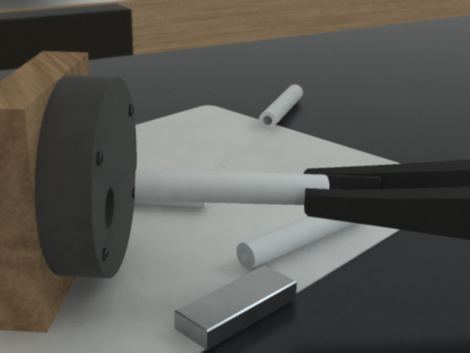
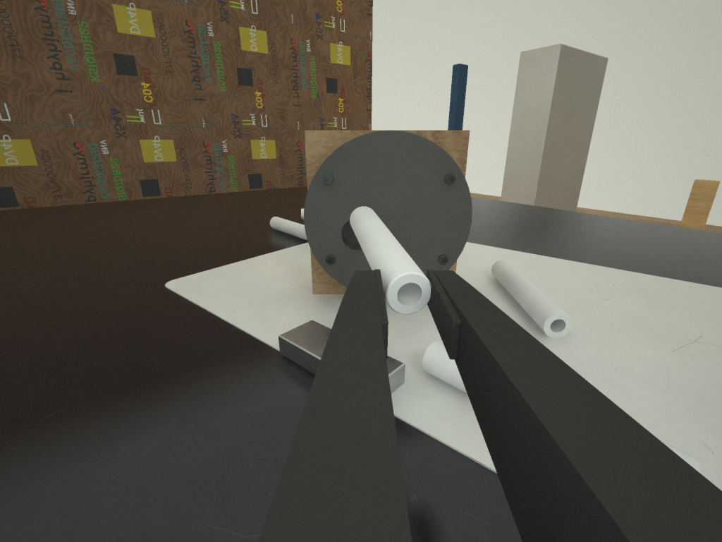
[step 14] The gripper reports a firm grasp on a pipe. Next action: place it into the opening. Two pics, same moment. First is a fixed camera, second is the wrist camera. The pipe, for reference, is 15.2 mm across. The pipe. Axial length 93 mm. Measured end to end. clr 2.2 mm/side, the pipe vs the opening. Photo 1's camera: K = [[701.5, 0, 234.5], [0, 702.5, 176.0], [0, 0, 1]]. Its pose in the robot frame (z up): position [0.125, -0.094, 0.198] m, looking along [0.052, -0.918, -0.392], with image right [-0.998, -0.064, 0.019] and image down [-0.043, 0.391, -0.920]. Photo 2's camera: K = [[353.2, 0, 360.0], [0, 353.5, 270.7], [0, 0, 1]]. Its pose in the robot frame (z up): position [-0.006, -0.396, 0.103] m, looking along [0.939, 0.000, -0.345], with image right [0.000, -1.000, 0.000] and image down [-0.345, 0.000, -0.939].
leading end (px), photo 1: (135, 184)
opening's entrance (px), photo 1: (110, 208)
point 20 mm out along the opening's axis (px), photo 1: (151, 210)
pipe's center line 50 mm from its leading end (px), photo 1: (239, 187)
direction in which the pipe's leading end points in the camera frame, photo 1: [-0.99, -0.03, -0.11]
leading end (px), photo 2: (363, 219)
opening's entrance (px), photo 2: (357, 234)
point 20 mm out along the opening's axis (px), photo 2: (357, 243)
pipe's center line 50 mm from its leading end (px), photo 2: (381, 249)
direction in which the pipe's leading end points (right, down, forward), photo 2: [-0.15, -0.39, 0.91]
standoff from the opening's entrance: 12 mm
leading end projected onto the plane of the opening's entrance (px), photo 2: (363, 215)
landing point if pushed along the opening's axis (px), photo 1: (110, 183)
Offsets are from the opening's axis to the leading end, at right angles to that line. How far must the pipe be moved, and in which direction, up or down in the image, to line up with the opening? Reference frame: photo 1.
12 mm down
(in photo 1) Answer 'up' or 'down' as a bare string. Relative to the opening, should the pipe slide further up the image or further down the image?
down
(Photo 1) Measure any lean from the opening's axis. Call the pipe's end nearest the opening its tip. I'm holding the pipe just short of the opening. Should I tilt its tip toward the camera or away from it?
Away from the camera.
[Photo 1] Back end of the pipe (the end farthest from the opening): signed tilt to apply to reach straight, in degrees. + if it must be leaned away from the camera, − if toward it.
-9.2°
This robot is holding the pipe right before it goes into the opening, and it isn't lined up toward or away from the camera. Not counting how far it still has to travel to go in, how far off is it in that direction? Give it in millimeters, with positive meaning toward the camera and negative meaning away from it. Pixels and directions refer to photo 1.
+2 mm
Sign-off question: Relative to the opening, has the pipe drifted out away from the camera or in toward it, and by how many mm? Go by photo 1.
In toward the camera, 2 mm
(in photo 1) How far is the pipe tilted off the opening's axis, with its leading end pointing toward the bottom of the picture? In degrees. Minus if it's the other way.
+1.1
